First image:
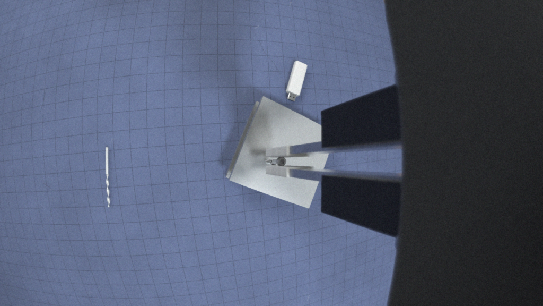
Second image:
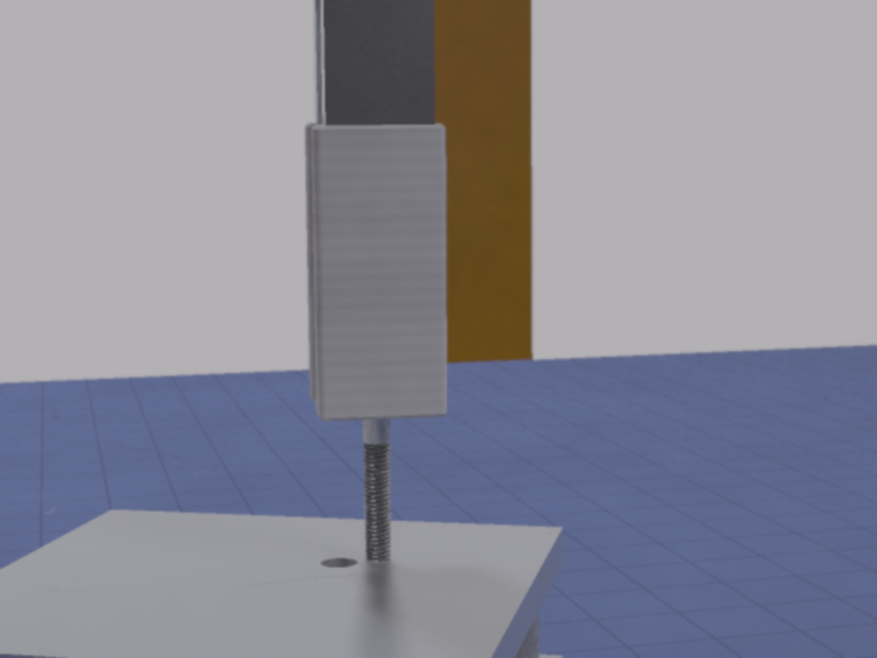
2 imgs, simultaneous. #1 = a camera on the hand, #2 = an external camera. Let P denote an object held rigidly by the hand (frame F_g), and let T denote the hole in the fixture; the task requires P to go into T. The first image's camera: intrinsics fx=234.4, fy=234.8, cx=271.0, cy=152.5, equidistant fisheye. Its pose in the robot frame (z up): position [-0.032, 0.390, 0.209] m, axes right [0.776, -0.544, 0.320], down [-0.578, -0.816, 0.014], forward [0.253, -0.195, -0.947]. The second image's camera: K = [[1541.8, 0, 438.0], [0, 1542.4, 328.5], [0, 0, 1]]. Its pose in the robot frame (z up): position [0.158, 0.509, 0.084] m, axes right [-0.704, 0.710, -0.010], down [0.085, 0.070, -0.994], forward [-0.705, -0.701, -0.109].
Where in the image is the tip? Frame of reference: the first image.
[267, 161]

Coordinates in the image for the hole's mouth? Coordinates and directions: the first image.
[273, 162]

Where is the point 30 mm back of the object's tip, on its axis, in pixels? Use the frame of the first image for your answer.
[280, 161]

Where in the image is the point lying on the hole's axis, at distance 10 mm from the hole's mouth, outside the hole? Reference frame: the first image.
[278, 162]

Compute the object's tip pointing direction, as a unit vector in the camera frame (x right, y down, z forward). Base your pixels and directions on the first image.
[-0.32, 0.03, 0.95]

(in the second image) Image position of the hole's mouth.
[339, 562]

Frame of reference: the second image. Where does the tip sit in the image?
[378, 560]

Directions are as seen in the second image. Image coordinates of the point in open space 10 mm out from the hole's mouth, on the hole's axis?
[337, 494]

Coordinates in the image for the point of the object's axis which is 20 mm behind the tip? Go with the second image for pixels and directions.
[376, 424]

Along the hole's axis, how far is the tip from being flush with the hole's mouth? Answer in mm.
0.2 mm

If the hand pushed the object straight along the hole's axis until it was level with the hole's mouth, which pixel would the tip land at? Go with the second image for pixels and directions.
[378, 561]

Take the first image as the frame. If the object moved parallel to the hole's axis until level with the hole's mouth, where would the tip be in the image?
[267, 161]

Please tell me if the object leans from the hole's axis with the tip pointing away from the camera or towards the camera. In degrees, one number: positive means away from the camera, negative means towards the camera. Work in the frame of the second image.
3
